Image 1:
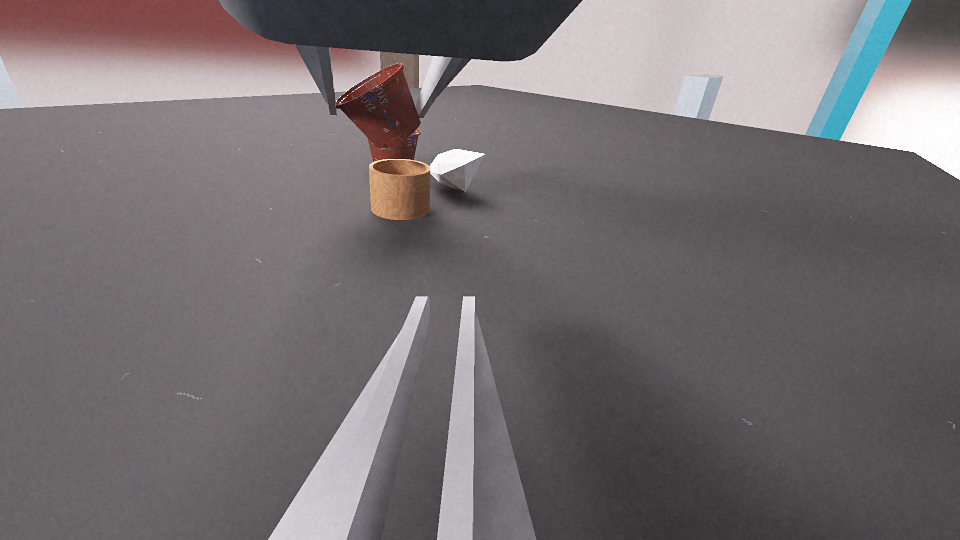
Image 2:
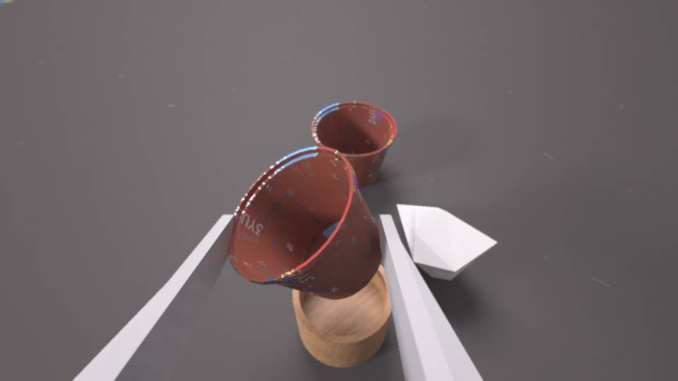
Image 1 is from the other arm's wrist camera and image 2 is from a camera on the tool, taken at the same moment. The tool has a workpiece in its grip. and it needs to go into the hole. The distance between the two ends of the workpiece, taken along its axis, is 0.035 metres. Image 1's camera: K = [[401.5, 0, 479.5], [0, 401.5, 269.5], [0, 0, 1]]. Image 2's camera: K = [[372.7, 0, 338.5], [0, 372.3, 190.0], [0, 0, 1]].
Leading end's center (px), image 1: (398, 134)
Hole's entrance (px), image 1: (400, 166)
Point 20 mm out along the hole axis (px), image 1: (399, 136)
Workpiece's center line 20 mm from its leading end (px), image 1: (381, 106)
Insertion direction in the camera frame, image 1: [-0.08, 0.87, 0.49]
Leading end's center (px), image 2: (343, 256)
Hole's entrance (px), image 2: (343, 291)
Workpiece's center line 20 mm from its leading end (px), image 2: (313, 230)
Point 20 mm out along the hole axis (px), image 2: (343, 266)
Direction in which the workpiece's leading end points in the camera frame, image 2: [0.52, 0.55, 0.65]
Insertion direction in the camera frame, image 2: [0.00, 0.66, 0.75]
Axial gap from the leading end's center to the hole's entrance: 2.0 cm
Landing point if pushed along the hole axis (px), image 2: (342, 281)
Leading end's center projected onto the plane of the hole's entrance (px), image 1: (399, 165)
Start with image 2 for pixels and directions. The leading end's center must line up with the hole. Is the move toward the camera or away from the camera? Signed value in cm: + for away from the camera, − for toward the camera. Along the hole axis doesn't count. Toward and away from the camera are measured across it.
-0.4
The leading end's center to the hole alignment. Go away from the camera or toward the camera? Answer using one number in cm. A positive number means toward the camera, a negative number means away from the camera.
+0.4
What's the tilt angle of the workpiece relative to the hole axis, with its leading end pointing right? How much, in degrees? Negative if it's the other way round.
+31
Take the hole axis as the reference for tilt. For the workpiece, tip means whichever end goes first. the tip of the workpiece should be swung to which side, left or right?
left
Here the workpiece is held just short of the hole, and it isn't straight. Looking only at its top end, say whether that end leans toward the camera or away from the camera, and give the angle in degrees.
Toward the camera, 2°
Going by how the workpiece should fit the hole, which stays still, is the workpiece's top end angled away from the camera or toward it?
The top end is angled 2 degrees toward the camera.
